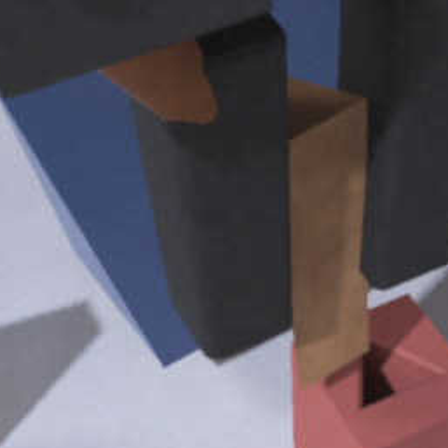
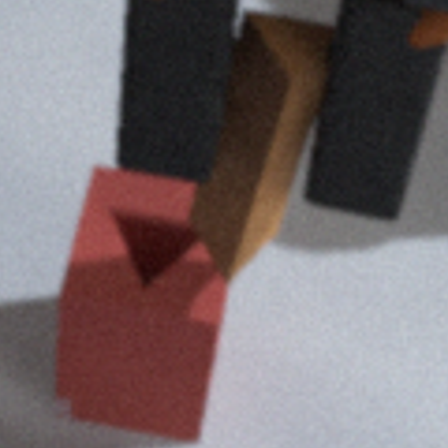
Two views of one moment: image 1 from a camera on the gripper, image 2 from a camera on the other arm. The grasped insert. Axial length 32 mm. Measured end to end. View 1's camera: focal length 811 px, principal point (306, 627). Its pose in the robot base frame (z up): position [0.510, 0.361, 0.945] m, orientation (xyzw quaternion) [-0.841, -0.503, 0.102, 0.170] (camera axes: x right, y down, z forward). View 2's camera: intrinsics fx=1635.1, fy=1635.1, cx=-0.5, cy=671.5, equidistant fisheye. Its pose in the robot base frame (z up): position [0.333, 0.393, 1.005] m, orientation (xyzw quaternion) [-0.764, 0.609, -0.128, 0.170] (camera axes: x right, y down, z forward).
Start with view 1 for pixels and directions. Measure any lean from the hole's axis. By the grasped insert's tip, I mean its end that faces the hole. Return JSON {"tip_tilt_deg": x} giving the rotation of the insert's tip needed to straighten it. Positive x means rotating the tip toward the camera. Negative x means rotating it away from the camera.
{"tip_tilt_deg": 3}

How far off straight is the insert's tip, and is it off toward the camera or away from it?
3°, away from the camera

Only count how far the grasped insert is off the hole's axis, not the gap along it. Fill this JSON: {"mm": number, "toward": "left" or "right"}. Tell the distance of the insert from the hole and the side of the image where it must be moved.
{"mm": 8.5, "toward": "right"}

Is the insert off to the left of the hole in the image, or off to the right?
It's off to the left.

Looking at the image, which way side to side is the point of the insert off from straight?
Right

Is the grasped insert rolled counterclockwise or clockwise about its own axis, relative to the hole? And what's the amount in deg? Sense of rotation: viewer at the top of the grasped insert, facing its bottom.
Counterclockwise, 5°

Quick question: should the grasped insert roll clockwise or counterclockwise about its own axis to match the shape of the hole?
Clockwise

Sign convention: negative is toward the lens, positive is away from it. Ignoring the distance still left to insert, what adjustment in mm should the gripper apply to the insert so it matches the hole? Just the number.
2.5

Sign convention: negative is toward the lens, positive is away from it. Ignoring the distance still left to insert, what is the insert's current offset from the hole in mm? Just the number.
-2.5
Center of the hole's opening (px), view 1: (388, 369)
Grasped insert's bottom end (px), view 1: (321, 355)
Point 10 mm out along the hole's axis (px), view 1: (396, 311)
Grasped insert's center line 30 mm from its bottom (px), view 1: (301, 129)
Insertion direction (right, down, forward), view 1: [0.00, 0.39, 0.92]
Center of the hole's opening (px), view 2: (154, 241)
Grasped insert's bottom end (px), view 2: (230, 245)
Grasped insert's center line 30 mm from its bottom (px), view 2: (289, 53)
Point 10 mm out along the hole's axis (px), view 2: (160, 182)
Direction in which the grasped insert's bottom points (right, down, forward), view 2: [-0.07, 0.40, 0.91]
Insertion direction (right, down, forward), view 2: [0.01, 0.42, 0.91]
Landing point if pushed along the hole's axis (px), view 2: (226, 272)
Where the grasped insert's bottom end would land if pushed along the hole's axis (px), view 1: (320, 381)

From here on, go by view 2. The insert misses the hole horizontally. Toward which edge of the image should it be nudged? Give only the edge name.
left
